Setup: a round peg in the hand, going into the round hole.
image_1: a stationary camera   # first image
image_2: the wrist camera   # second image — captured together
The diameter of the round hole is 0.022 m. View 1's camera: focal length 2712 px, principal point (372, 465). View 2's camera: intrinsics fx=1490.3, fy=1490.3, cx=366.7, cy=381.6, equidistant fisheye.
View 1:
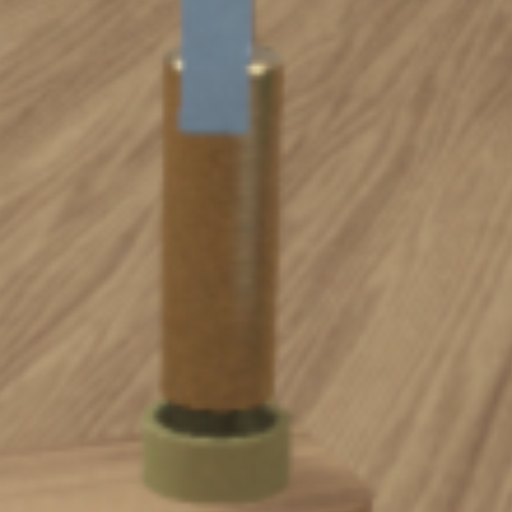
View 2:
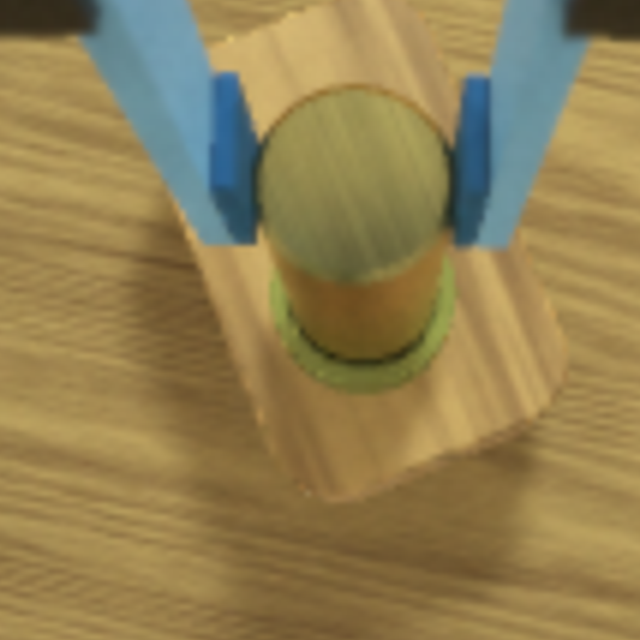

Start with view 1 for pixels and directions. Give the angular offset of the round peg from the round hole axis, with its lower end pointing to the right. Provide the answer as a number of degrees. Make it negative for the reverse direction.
0

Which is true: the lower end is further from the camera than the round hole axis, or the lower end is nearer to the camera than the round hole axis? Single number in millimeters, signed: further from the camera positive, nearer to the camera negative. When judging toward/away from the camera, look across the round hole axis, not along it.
+0.1
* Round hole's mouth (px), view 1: (216, 416)
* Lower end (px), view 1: (217, 395)
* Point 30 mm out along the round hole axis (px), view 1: (219, 264)
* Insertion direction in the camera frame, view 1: [-0.04, 0.93, 0.37]
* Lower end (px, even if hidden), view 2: (363, 288)
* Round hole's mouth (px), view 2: (362, 292)
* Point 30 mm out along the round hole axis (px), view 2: (359, 254)
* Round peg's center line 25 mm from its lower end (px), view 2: (360, 255)
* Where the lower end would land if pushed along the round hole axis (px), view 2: (363, 292)
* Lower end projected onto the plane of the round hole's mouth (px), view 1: (216, 416)
